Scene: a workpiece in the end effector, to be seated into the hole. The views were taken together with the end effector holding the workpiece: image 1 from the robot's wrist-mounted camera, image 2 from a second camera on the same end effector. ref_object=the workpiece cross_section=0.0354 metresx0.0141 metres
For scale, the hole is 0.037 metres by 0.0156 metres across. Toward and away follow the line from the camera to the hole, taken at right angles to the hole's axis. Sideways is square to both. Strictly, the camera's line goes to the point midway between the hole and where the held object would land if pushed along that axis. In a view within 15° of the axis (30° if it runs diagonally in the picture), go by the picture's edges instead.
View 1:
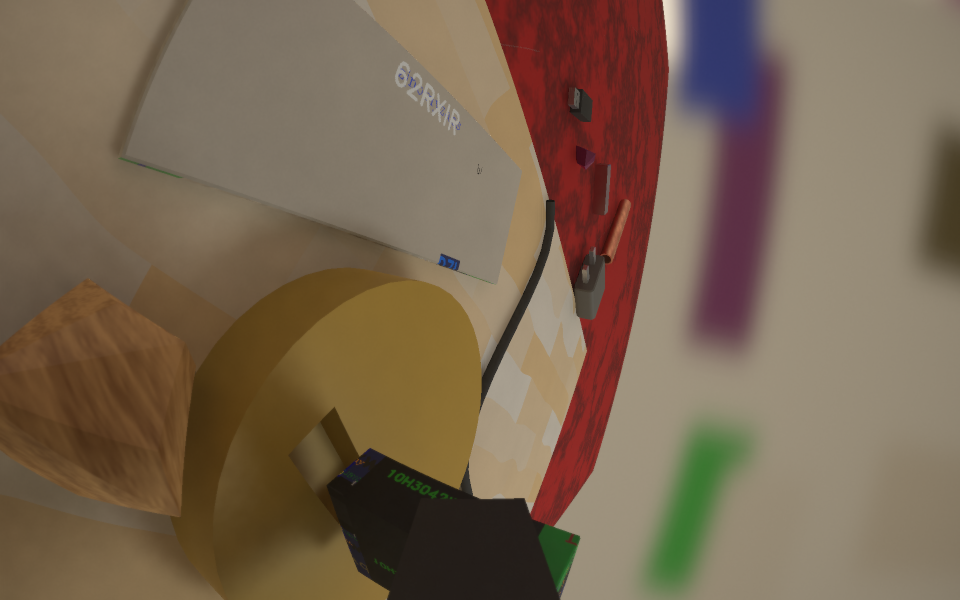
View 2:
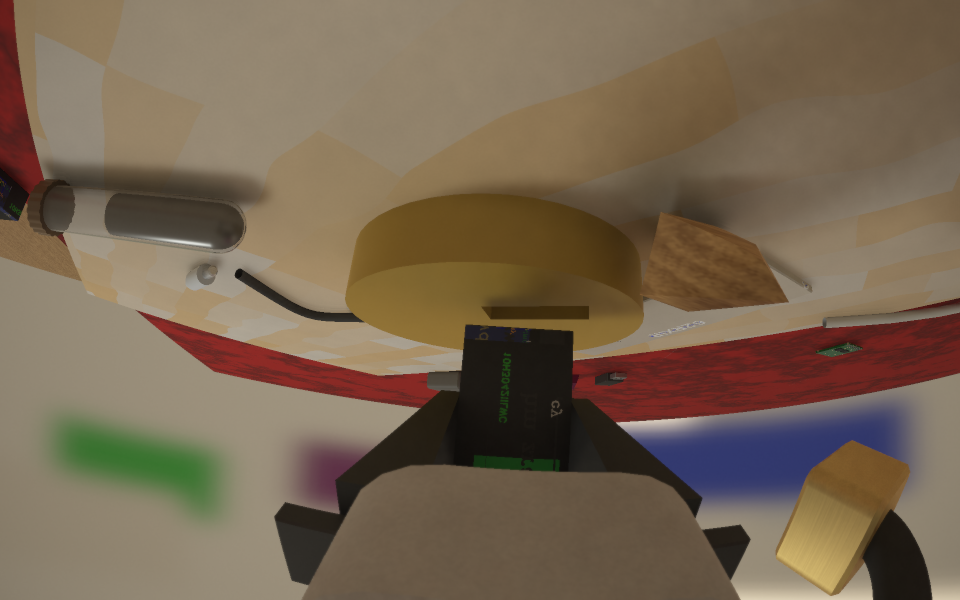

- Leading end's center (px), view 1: (361, 515)
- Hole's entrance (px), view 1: (339, 476)
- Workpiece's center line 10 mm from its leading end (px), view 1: (394, 534)
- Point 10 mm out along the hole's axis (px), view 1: (370, 494)
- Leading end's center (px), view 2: (518, 333)
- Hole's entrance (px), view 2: (536, 313)
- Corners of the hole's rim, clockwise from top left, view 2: (480, 306), (589, 305), (588, 319), (490, 319)
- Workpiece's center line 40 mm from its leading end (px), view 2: (511, 451)
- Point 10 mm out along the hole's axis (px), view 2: (535, 340)
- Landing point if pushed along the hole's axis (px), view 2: (519, 309)
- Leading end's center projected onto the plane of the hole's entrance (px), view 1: (336, 500)
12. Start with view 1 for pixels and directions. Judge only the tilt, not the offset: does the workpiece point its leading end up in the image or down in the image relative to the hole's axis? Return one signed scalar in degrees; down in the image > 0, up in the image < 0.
-1
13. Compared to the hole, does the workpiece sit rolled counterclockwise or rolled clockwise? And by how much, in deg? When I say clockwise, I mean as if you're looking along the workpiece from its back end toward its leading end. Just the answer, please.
Clockwise, 12°
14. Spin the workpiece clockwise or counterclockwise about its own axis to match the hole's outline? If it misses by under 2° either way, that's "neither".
Counterclockwise
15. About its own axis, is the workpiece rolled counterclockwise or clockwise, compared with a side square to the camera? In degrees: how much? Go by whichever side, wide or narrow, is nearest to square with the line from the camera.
Clockwise, 26°
